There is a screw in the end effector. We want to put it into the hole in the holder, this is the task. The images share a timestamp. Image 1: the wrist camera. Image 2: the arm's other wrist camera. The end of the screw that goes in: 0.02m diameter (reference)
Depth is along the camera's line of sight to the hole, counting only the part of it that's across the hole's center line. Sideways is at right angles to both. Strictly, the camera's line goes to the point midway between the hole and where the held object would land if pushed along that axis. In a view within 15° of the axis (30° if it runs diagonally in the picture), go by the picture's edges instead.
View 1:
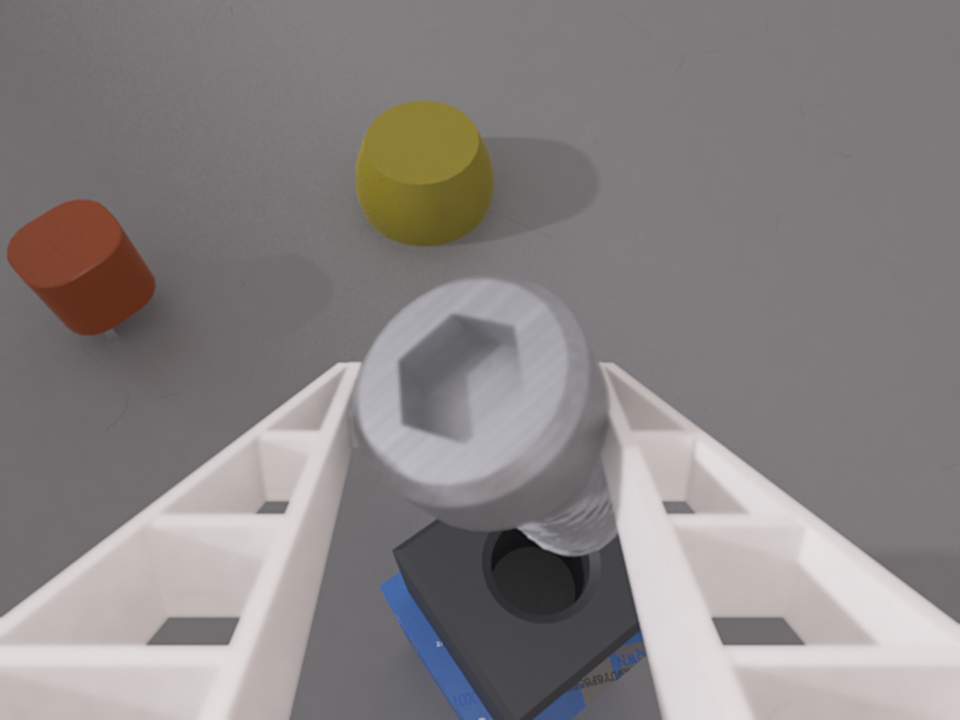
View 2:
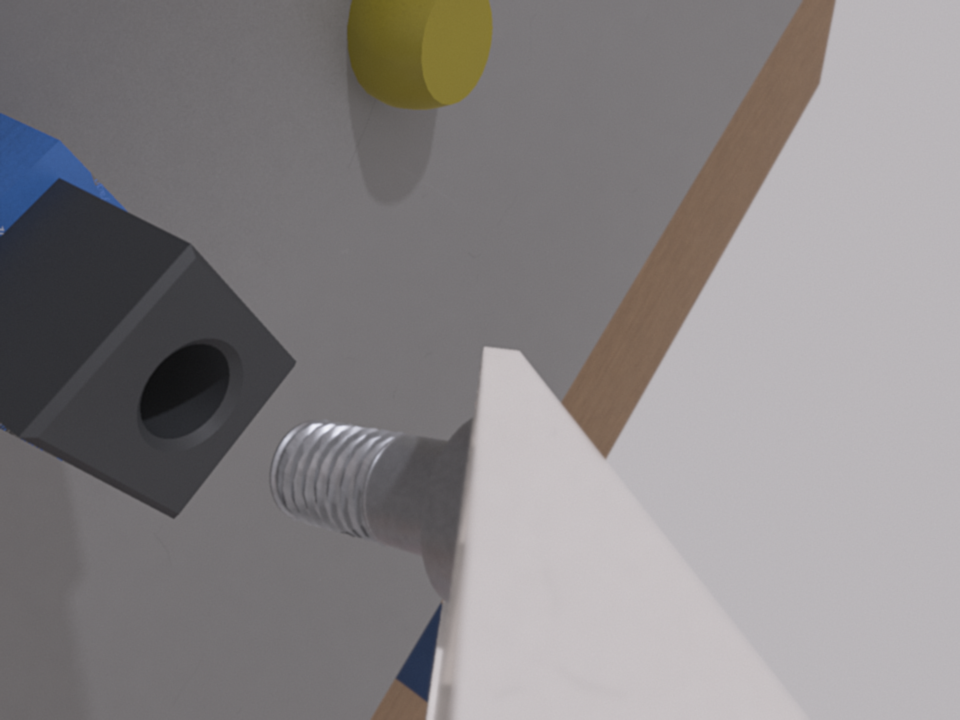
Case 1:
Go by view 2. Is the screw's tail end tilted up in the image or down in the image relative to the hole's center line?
up

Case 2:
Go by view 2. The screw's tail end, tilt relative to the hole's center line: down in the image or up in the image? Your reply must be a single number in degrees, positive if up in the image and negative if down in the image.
13

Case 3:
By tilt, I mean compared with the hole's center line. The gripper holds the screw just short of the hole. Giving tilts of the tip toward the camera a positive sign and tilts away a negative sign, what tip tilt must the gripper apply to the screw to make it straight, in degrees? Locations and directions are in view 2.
+17°

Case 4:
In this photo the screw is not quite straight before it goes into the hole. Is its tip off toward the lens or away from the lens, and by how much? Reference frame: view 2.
Away from the lens, 17°

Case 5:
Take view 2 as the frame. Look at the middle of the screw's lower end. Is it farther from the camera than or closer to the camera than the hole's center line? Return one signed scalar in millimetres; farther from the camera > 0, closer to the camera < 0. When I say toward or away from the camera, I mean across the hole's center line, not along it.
5.2

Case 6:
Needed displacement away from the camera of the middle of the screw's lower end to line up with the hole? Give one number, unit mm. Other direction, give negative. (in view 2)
-5.2

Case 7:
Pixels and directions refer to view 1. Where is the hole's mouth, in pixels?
[541, 561]

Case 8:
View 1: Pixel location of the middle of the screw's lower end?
[575, 503]

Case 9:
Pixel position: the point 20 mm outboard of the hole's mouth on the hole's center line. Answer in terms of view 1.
[549, 536]

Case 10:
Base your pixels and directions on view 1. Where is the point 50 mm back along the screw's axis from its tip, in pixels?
[474, 393]

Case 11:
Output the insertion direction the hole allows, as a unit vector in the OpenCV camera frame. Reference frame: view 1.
[0.00, 0.48, 0.88]

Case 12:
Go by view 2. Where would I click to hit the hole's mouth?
[193, 395]

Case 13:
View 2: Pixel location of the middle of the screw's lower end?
[308, 469]

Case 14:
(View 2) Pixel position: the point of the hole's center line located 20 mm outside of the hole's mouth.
[260, 438]

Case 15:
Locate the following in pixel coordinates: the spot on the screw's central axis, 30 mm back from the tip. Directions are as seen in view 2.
[426, 495]

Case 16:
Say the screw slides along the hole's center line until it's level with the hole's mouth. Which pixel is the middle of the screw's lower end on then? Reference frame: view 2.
[208, 405]

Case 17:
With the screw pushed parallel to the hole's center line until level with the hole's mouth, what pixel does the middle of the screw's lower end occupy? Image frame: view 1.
[559, 545]

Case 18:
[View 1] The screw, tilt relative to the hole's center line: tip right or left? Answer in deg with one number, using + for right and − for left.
19

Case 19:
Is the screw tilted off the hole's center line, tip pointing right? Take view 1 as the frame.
yes
